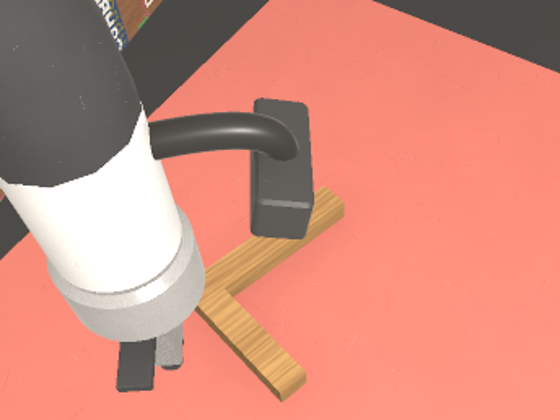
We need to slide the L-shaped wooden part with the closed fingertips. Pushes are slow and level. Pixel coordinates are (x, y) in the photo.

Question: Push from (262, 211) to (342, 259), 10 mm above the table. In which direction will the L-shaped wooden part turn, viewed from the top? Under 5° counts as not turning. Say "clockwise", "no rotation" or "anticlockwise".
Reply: clockwise

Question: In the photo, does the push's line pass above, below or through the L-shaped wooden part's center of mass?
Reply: Above it

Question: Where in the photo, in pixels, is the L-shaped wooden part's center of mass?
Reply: (261, 284)

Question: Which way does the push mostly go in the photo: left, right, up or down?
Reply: right
